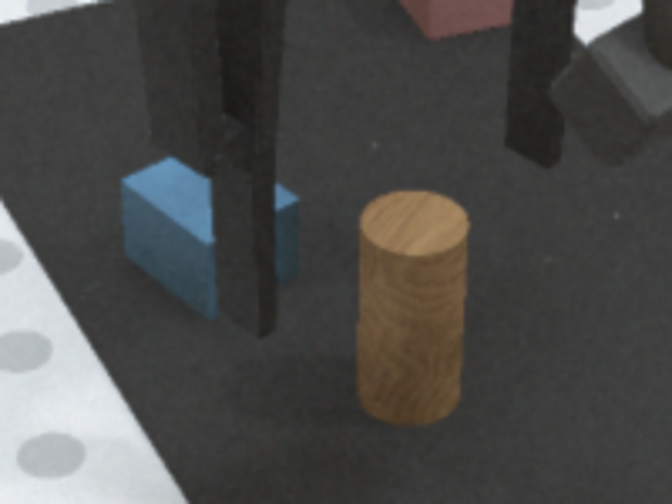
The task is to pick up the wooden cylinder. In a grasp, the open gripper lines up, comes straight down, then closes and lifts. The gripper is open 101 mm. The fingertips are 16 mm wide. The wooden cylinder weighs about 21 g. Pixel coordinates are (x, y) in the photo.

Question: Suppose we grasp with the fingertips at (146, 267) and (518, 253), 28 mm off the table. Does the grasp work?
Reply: No.
